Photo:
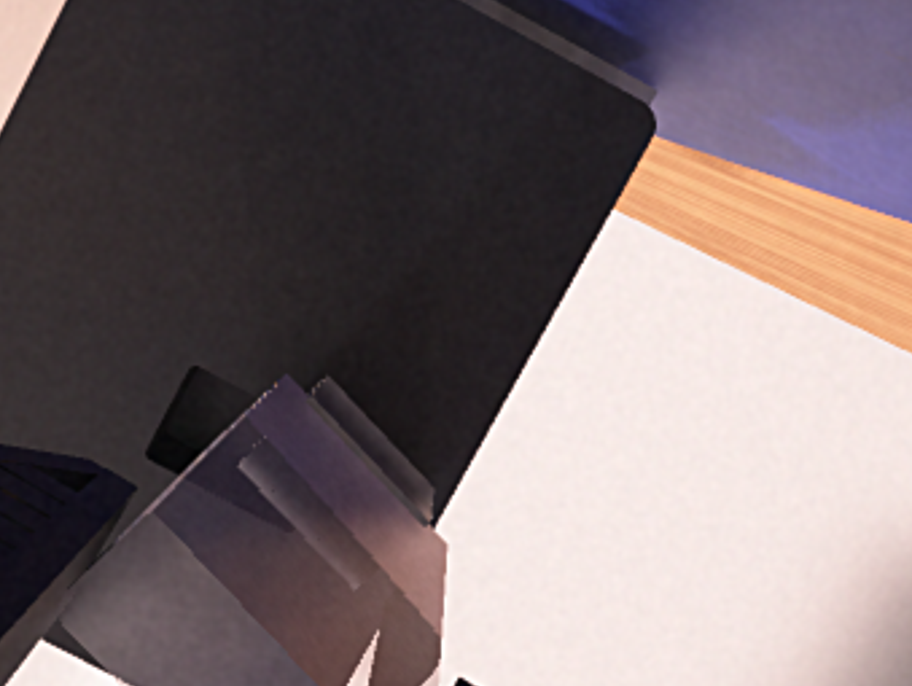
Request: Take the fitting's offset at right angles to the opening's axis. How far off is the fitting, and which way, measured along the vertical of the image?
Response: 1.3 mm toward the bottom
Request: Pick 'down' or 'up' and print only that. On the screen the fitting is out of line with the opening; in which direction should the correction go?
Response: up
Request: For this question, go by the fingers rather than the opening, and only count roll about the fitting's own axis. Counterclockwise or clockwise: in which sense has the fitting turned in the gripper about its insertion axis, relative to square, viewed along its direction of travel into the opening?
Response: Clockwise
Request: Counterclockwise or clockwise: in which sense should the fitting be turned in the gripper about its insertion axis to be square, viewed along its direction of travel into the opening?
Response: Counterclockwise
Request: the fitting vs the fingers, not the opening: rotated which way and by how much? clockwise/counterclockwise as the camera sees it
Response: clockwise, 15°
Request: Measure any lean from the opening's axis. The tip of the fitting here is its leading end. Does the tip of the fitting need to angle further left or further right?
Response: Further left
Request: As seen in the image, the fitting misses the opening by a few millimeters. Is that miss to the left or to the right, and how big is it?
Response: To the right, 13.1 mm
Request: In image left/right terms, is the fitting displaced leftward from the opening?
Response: No
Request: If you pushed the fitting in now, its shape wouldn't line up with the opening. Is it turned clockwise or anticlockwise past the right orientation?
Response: It's turned clockwise past it.
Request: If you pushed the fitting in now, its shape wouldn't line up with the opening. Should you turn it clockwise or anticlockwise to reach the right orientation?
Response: Turn it anticlockwise.
